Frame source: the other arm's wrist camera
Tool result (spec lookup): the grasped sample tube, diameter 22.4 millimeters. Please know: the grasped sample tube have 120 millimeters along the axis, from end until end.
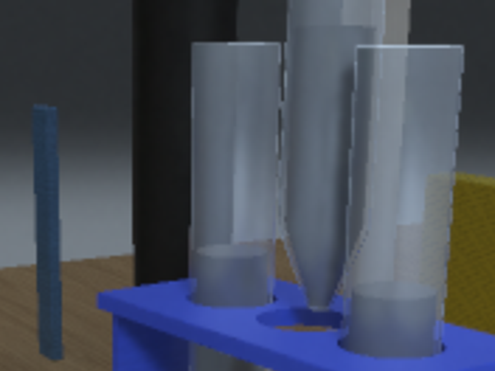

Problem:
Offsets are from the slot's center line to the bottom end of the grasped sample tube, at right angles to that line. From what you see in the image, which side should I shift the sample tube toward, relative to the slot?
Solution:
The left

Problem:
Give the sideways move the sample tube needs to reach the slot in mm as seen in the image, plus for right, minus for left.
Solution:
-3.4 mm

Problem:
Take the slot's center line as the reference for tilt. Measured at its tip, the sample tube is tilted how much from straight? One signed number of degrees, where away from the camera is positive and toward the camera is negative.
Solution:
-4°
